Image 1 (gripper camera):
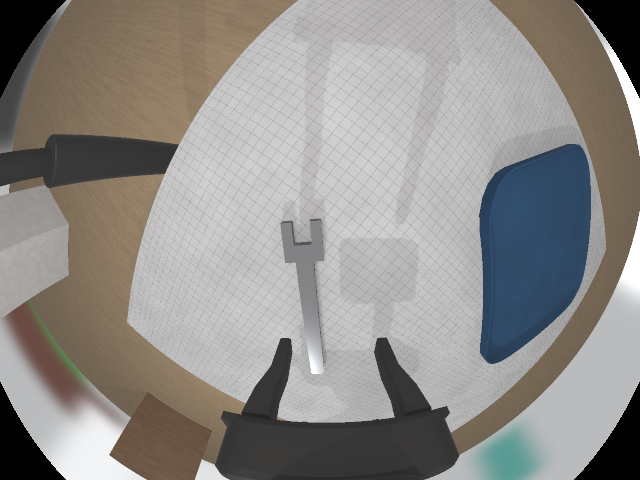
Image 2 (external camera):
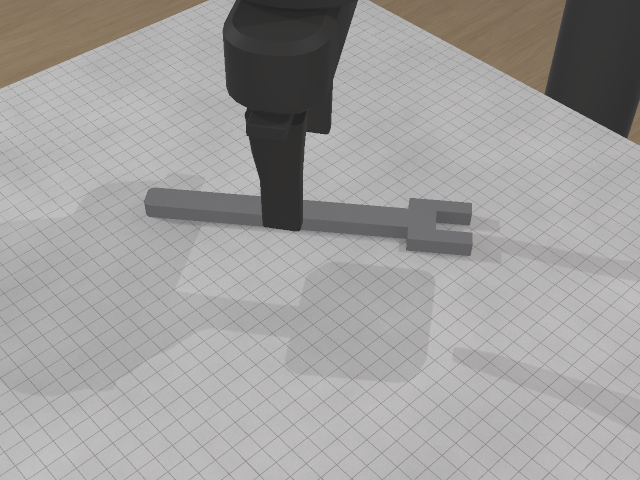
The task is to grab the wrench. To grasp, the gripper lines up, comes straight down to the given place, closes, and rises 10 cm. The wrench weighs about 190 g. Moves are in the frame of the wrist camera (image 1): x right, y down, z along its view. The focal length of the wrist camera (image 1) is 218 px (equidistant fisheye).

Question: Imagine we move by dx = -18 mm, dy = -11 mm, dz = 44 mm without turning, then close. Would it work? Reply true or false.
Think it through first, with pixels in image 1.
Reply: Open fingertips: [278, 313] and [346, 315]
Their height above the table: 5 mm
Way in: clear.
The fingers overlap it by 4 mm from their tips.
Width at the pads: 15 mm
Once gripped, the pads press on it head-on.
Weight: about 190 g
Center of mass: [309, 305], 11 mm horizontally from the middle of where it's gripped
The pads can hold that.
Answer: true
